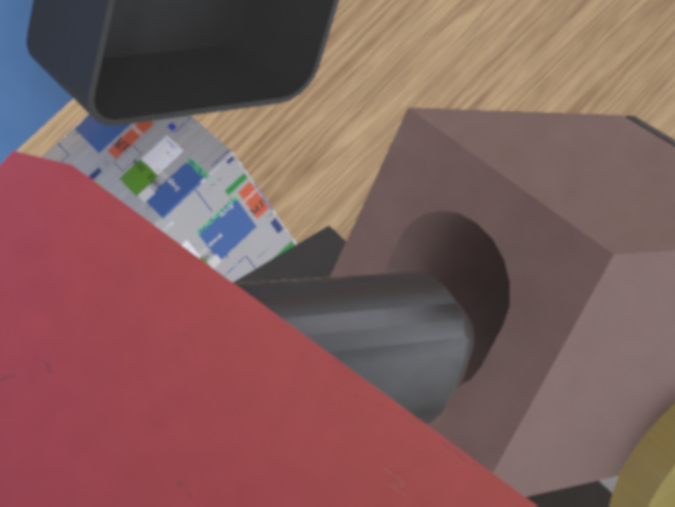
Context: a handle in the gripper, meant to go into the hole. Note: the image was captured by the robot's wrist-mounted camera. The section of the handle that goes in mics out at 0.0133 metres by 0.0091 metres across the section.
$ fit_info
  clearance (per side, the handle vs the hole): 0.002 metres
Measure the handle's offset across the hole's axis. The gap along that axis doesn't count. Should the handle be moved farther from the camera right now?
Yes
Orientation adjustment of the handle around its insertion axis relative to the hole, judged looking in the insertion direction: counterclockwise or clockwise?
clockwise
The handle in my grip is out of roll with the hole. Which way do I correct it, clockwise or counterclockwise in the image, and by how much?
Clockwise, by 10°.
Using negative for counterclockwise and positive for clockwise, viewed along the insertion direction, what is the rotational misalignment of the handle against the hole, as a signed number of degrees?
-10°
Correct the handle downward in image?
No
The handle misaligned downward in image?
Yes
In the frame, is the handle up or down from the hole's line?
It's down from the line in the frame.
